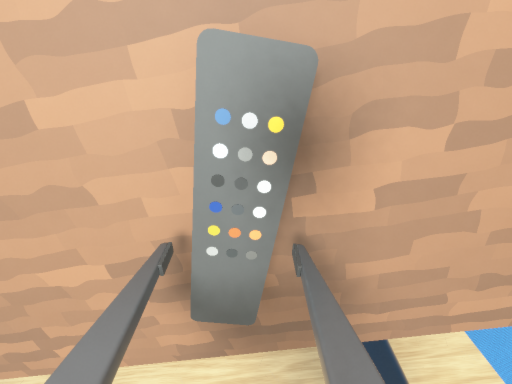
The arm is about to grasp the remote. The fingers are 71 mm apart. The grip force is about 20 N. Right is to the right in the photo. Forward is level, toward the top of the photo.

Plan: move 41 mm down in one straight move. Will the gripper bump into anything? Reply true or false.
true

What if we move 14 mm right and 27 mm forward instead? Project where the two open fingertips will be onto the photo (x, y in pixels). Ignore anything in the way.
(190, 208) and (321, 210)

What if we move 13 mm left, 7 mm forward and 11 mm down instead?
(156, 225) and (270, 227)
